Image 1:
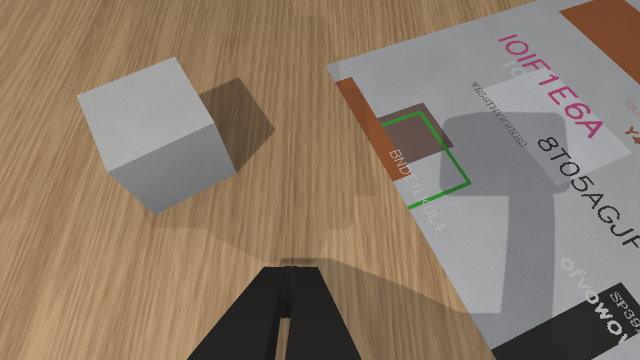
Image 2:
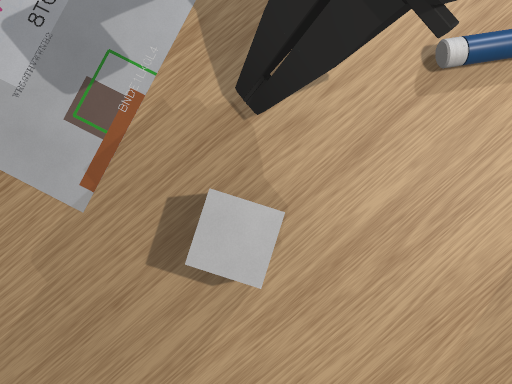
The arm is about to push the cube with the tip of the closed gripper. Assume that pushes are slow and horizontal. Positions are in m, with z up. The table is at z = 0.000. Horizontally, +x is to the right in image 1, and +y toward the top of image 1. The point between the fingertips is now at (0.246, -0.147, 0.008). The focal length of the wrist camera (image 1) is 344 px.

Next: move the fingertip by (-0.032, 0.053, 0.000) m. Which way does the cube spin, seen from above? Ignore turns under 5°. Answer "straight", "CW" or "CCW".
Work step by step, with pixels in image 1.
The push goes from (291, 274) to (225, 155).
In image 1, it goes mostly up.
The center of mass is at (164, 138). Projected to the push's height, it's at (174, 153).
The push's line passes right of the center of mass.
Pushing up, right of the center of mass, turns it counterclockwise.
Answer: CCW

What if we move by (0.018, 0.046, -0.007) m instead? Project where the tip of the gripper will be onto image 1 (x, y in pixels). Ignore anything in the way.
(334, 177)
